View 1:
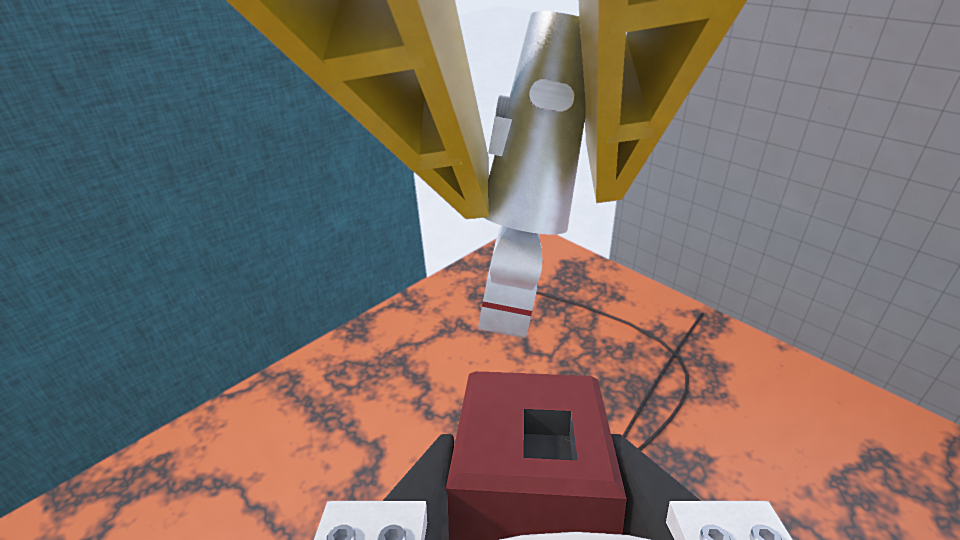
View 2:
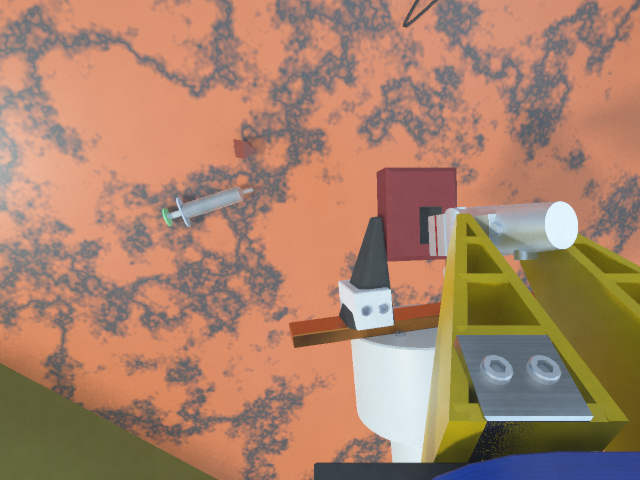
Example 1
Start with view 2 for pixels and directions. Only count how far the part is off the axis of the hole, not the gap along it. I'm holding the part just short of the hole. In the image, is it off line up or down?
down
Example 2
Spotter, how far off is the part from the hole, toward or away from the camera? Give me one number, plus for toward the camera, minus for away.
+10.5 mm
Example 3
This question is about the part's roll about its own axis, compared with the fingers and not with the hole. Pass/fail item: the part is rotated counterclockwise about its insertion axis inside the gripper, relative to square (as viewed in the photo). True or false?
True
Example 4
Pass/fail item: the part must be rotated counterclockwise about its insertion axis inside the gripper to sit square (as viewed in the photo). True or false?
False
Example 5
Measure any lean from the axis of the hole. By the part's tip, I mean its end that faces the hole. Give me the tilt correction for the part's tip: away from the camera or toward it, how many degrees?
Away from the camera, 10°
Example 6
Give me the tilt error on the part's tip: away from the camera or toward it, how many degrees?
Toward the camera, 10°
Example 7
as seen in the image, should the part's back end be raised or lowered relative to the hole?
it should be lowered.
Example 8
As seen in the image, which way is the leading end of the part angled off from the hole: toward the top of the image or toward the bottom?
bottom
